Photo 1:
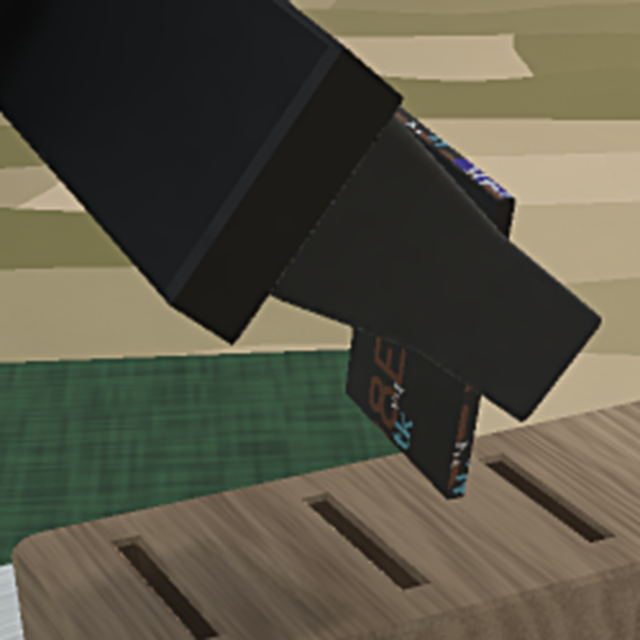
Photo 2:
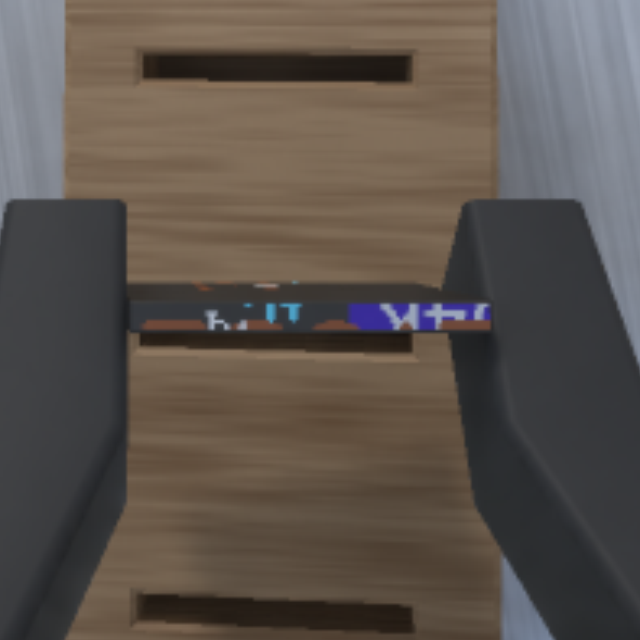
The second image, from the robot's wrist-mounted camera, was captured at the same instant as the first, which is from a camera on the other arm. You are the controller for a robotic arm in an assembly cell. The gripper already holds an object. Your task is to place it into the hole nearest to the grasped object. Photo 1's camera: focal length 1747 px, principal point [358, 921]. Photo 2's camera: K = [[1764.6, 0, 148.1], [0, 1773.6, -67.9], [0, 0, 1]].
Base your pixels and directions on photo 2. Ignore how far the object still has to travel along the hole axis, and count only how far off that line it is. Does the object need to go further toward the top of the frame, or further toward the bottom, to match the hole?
Further toward the bottom
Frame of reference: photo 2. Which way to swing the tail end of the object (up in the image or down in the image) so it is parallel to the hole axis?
Down
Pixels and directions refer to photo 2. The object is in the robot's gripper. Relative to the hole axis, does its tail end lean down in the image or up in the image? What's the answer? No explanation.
Up
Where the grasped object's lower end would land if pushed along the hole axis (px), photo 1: [401, 529]
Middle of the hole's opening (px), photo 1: [363, 539]
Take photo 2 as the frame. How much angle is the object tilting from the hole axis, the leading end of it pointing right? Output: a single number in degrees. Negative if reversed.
-7.9
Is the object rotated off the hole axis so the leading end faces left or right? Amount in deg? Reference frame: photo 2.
Left, 7.9°
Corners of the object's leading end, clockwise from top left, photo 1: [344, 394], [361, 392], [463, 498], [446, 501]
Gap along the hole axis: 10.2 mm
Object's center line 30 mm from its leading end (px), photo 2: [307, 314]
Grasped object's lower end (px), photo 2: [267, 294]
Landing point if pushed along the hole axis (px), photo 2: [273, 281]
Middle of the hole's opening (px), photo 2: [274, 338]
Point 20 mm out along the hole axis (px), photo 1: [361, 365]
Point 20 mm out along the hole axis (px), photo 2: [262, 373]
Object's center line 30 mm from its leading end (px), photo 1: [442, 169]
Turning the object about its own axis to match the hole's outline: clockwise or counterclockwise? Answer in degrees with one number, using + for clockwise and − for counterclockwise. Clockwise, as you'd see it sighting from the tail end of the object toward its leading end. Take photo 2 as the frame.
+0.7
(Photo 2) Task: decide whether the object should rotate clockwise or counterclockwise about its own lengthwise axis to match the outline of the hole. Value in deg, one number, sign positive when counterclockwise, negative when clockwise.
-0.7
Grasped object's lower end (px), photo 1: [401, 444]
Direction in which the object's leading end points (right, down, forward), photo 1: [-0.11, 0.72, 0.69]
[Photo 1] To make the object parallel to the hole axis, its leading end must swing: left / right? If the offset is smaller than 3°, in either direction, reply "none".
Right
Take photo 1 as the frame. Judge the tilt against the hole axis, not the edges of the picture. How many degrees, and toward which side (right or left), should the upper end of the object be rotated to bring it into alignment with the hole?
7.2° to the left
